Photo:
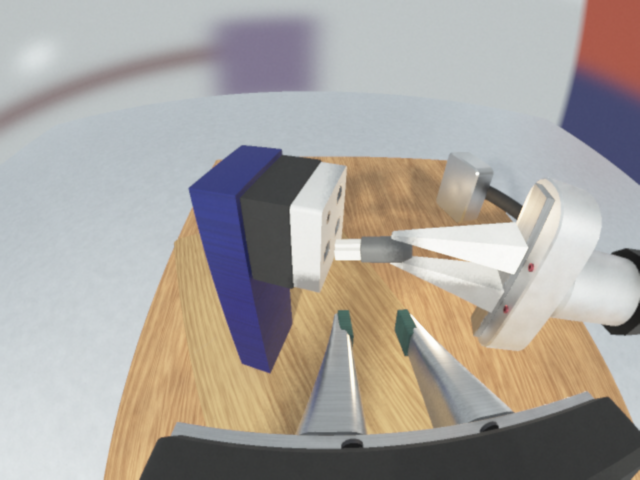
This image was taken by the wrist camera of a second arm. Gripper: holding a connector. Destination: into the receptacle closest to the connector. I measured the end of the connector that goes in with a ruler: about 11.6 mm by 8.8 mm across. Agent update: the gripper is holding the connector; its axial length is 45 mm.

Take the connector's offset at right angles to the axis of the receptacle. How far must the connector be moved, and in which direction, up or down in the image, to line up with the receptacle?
2.6 mm down

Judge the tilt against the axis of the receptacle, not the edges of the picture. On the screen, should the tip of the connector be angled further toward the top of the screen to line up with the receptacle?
Yes

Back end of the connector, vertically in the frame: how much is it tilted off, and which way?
11°, up

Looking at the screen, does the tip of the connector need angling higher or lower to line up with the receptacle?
Higher
